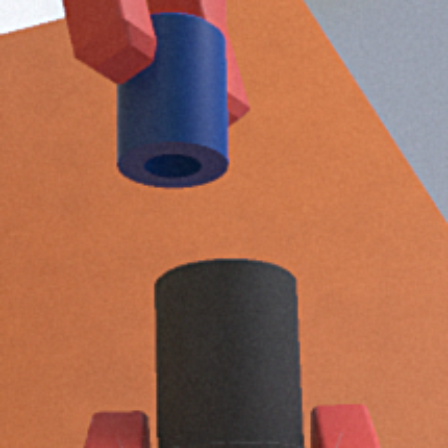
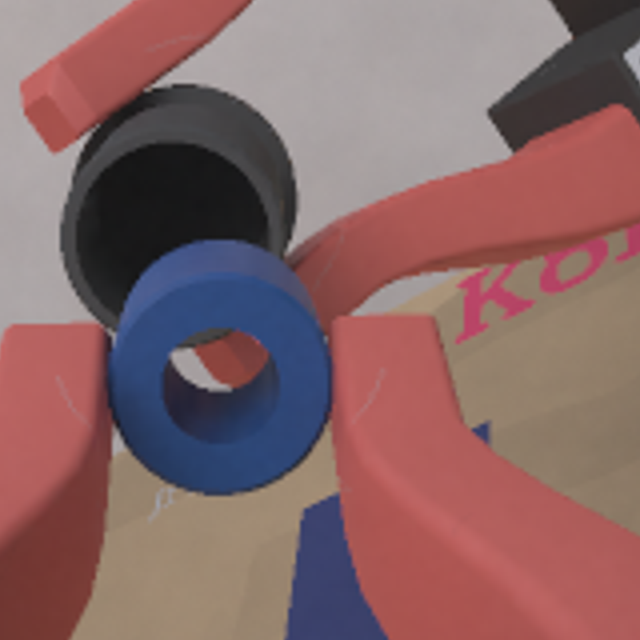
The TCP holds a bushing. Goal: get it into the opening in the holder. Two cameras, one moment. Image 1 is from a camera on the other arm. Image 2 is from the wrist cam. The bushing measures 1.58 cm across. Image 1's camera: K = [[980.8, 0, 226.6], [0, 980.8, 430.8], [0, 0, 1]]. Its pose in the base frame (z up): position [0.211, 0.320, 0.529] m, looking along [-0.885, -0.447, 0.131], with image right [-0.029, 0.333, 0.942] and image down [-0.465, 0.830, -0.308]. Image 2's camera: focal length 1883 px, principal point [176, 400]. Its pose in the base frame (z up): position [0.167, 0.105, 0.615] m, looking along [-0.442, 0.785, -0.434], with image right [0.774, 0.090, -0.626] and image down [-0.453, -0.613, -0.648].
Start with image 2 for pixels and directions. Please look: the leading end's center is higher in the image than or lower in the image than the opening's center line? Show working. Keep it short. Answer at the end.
Leading end at [219, 339], opening at [172, 239]
Gap along the axis ≈ 17.2 mm
Pushed straight in, it lands at [223, 299]
Its miss has a component of 60.1 px down in the image
Scale that way ≈ 11.36 px/mm
Offset = 60.1 / 11.36 = 5.3 mm
So: lower
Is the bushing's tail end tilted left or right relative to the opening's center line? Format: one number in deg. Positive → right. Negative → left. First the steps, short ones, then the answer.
Leading end at [219, 339]
10 mm back along its center line: [220, 362]
If it were straight, that would be at [216, 366]
The difference has a component of 3.4 px right
At about 13.65 px/mm, that's 3.4 / 13.65 = 0.2 mm
Its tail end leans asin(0.2 / 10) = 1° that way, so its leading end points left
So: 1
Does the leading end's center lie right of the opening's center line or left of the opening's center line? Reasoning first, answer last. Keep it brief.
Leading end at [219, 339], opening at [172, 239]
Gap along the axis ≈ 17.2 mm
Pushed straight in, it lands at [223, 299]
Its miss has a component of 51.2 px right
Scale that way ≈ 11.48 px/mm
Offset = 51.2 / 11.48 = 4.5 mm
So: right
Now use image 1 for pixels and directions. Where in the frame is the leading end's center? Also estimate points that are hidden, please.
[173, 166]
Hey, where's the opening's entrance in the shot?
[225, 282]
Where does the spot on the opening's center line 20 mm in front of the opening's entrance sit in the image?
[221, 148]
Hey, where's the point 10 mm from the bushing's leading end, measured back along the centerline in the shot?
[172, 99]
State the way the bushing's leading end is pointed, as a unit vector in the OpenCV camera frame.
[0.02, 0.99, -0.15]
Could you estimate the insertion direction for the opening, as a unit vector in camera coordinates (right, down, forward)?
[0.03, 0.98, -0.19]
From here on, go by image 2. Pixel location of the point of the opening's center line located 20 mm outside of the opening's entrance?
[160, 278]
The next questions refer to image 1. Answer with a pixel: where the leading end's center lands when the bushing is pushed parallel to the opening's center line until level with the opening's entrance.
[175, 283]
